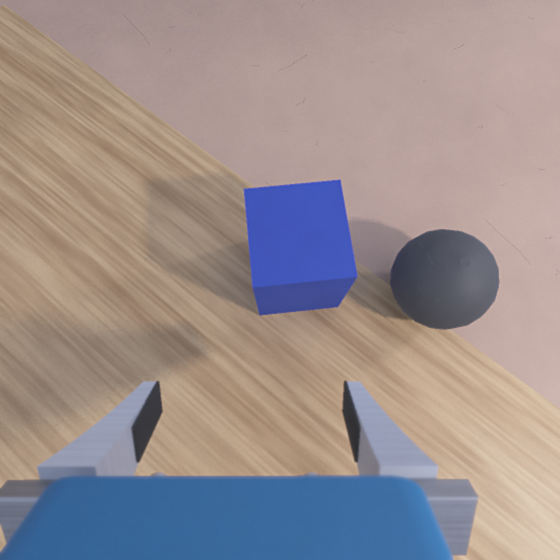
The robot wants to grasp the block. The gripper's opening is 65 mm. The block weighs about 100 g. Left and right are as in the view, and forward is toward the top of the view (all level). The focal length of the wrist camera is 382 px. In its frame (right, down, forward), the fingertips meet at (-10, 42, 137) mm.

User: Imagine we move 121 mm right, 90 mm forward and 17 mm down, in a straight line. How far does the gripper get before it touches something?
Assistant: About 74 mm

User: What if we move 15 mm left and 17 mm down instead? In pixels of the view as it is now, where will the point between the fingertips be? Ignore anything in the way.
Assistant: (216, 396)

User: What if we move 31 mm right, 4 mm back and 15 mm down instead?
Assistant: (333, 407)
